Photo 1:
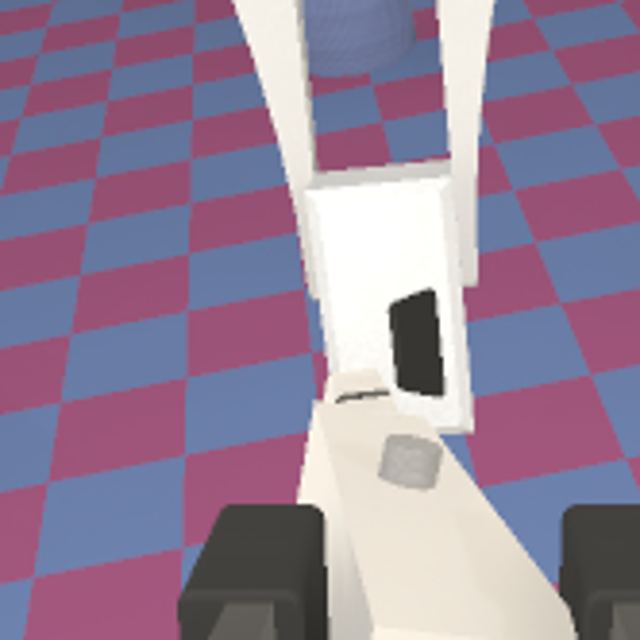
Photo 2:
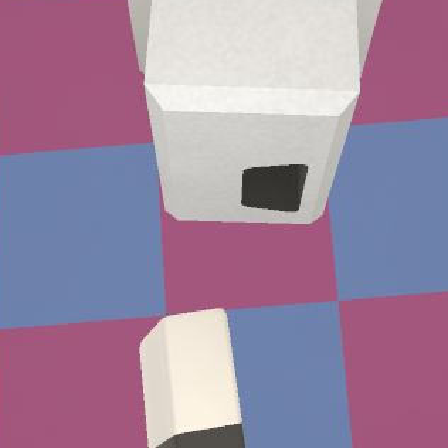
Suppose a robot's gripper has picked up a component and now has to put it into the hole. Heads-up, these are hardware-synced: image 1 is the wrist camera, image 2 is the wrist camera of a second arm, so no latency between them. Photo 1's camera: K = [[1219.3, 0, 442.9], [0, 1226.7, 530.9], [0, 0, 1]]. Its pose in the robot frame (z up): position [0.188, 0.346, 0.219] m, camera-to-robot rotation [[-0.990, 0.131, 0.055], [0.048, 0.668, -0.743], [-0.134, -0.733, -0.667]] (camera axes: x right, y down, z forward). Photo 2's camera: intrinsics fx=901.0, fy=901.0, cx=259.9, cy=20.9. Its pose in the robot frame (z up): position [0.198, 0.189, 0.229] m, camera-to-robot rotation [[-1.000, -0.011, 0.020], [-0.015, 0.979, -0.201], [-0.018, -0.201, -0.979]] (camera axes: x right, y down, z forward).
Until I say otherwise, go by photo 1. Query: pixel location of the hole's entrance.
[416, 345]
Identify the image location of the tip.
[344, 420]
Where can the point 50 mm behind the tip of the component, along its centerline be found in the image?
[394, 553]
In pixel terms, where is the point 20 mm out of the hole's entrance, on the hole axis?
[414, 382]
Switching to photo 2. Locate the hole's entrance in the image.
[272, 189]
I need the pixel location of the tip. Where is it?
[178, 328]
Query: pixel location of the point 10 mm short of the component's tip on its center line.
[188, 417]
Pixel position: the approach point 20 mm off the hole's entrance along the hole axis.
[270, 358]
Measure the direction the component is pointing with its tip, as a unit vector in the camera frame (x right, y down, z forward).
[-0.16, -0.85, 0.50]
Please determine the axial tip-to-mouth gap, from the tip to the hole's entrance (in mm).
15.8 mm
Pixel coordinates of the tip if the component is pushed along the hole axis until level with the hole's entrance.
[186, 202]
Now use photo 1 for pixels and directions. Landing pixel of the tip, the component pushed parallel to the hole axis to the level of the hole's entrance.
[351, 388]
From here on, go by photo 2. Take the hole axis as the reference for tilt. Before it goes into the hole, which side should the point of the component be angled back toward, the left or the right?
It should be angled back toward the right.
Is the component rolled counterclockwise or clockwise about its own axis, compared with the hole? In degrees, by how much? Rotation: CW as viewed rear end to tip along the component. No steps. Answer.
clockwise, 17 deg
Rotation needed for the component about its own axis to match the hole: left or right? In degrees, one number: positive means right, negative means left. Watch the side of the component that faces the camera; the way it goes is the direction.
-17
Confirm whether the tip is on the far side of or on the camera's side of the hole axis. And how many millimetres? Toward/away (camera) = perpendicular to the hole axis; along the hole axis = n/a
far side, 6.0 mm
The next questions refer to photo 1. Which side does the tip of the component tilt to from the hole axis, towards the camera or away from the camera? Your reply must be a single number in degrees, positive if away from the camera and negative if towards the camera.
3
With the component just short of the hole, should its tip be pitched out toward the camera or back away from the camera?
Out toward the camera
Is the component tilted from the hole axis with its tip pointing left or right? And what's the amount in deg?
left, 10 deg
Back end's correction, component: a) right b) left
b
